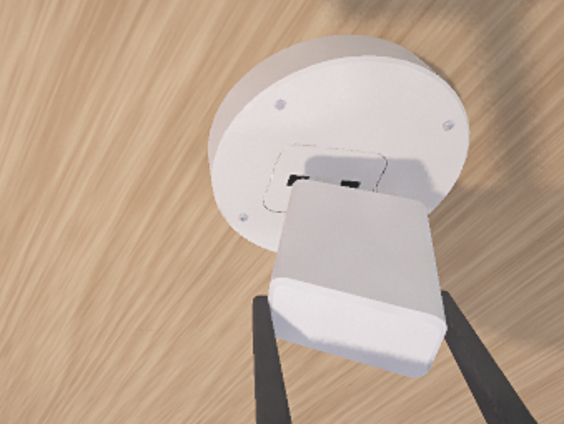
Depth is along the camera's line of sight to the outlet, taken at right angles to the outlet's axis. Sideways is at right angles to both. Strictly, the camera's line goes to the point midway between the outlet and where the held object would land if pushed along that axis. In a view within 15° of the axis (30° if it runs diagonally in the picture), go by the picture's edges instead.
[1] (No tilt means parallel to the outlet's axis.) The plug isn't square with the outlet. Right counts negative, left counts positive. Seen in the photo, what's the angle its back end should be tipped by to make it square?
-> -17°
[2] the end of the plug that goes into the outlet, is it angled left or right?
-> right
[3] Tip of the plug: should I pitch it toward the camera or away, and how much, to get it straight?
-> Toward, 13°
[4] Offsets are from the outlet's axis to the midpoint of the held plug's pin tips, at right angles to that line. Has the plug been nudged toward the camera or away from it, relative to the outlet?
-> Toward it
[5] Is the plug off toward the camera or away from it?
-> toward
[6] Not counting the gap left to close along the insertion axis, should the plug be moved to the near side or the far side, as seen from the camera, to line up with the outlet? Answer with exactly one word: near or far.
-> far
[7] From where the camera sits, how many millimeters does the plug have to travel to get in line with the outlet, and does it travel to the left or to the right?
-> 9.7 mm, to the left
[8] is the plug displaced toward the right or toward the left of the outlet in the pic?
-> toward the right
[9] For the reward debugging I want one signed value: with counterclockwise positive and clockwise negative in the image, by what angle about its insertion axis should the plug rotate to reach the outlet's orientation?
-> -10°
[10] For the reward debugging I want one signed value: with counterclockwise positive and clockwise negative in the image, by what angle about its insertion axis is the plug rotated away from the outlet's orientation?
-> 10°
